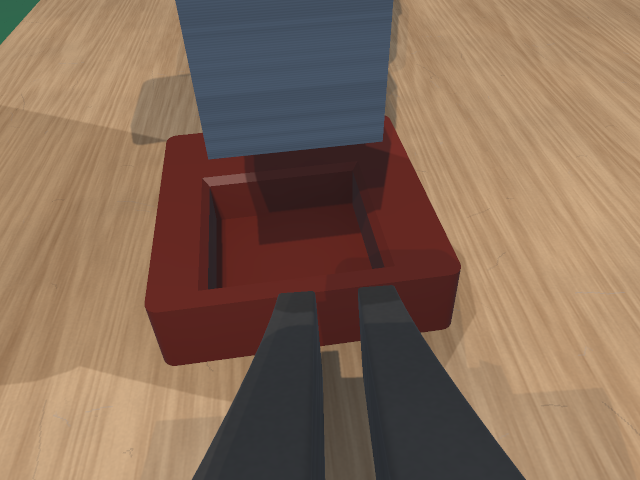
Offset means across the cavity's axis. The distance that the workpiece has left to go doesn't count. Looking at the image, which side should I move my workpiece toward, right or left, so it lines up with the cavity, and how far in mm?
Left, 2.4 mm
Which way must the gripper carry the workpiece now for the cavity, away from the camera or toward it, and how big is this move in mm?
Away from the camera, 2.7 mm.
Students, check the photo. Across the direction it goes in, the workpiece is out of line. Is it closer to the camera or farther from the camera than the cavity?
Closer
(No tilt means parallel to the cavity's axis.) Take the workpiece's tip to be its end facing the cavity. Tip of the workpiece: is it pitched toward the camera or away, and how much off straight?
Away, 6°
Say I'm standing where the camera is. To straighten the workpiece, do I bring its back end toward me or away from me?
Away
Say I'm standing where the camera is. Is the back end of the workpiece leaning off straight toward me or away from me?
Toward
